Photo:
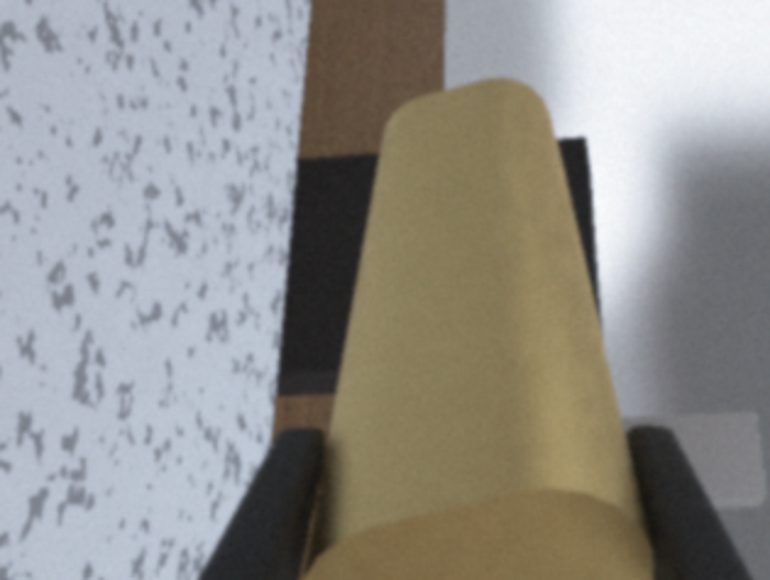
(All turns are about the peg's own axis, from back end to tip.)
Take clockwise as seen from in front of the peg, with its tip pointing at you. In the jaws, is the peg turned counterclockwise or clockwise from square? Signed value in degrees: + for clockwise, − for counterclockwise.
16
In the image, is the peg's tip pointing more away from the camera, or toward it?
Away
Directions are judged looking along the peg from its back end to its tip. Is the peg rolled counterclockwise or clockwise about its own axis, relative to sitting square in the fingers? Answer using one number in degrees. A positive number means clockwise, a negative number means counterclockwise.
-16
